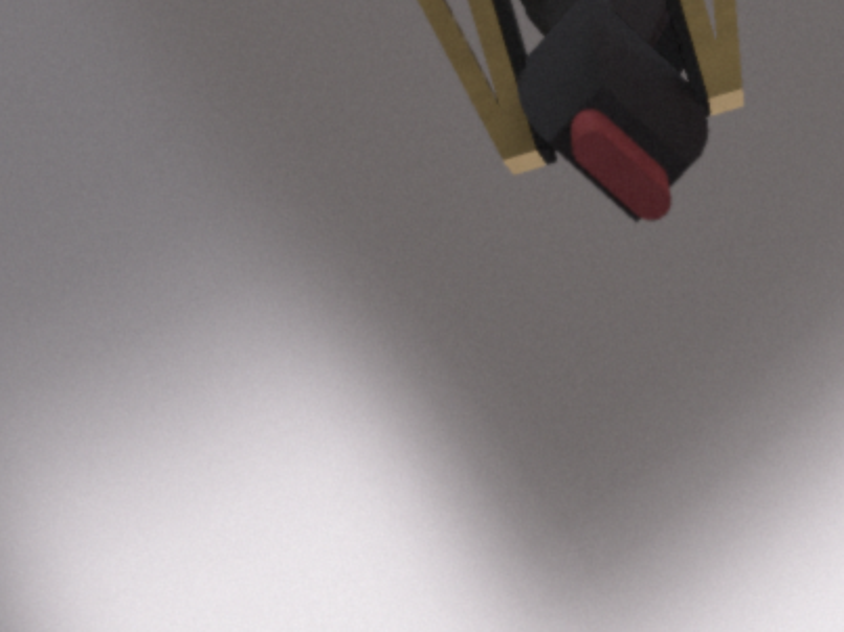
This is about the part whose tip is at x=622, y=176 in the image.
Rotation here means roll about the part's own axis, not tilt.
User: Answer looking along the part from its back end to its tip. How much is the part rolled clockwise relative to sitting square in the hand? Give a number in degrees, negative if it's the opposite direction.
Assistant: 30.8
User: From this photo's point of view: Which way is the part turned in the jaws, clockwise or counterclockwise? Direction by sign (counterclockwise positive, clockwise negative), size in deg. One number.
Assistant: 30.8
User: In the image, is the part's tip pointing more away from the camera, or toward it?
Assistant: toward
